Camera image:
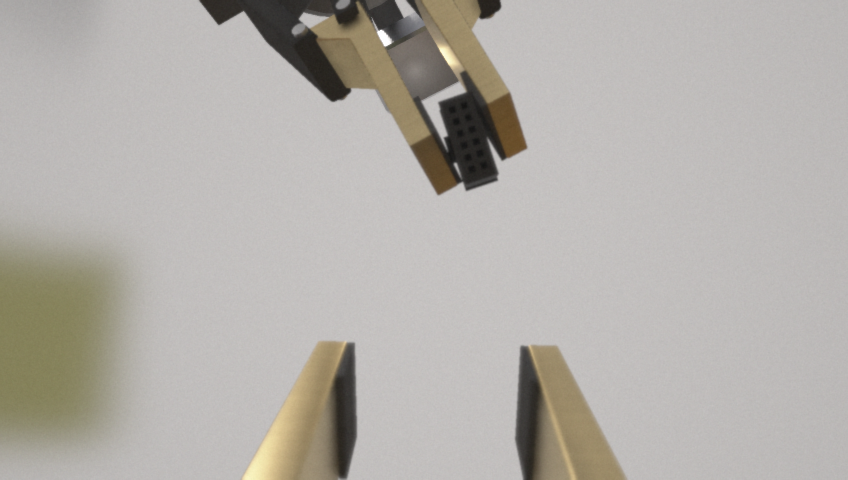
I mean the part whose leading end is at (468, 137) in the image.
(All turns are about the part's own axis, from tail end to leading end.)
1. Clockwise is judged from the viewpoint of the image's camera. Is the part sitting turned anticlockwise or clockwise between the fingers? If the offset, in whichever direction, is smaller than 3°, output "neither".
Clockwise
